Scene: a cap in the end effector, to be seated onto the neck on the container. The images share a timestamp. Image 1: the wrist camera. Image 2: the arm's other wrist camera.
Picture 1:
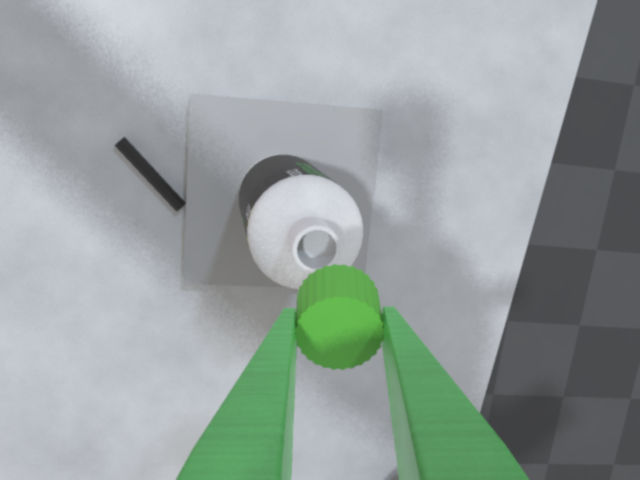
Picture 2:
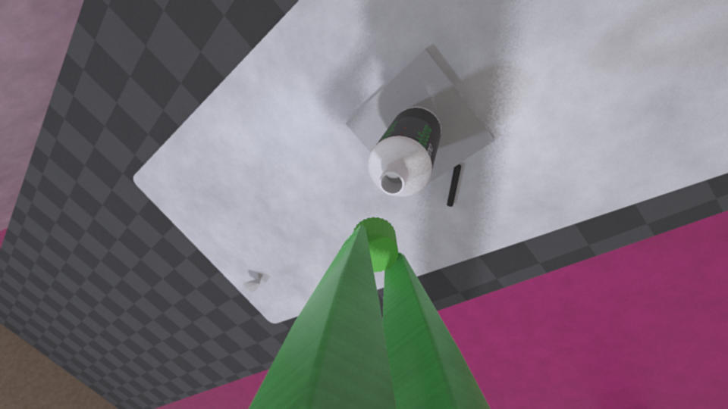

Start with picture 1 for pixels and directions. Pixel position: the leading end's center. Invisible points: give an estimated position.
(337, 299)
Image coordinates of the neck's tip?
(316, 249)
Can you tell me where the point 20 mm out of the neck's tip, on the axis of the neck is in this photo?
(326, 264)
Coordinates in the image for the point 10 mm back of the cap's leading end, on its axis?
(338, 320)
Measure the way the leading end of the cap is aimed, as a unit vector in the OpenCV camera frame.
[0.00, -0.46, 0.89]
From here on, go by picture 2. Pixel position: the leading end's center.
(374, 235)
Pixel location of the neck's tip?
(391, 183)
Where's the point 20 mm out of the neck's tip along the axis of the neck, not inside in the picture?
(384, 198)
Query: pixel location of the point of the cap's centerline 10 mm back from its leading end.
(374, 246)
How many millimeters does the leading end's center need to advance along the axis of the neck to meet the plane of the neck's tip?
56 mm
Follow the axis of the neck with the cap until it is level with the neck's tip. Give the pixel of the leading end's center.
(395, 187)
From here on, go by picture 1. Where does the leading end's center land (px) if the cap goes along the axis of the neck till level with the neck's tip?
(307, 249)
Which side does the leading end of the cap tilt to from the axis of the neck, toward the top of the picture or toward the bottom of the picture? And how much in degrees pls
13° up
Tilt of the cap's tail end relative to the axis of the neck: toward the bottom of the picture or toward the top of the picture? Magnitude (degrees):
13° down
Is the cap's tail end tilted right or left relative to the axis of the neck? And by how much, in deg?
9° left
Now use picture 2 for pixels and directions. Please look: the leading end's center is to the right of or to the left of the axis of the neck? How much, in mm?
3 mm right
